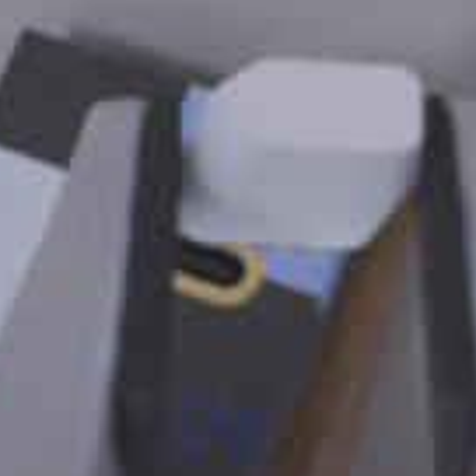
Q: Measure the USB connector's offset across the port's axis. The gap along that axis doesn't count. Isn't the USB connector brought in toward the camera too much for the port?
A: Yes
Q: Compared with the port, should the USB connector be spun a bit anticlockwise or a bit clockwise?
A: clockwise
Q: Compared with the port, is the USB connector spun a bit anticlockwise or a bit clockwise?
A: anticlockwise
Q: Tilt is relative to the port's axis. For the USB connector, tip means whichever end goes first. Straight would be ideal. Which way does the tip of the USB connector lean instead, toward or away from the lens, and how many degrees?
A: Away from the lens, 8°
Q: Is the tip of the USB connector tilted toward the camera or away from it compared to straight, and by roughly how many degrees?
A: Away from the camera, 8°
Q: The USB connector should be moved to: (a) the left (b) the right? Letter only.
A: a
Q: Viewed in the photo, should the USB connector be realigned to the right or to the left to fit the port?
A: Left
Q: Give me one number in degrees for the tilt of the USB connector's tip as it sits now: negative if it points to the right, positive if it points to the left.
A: +12°
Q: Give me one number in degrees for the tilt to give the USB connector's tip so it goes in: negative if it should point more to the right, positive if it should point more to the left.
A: -12°
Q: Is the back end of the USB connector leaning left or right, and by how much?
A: Right, 12°
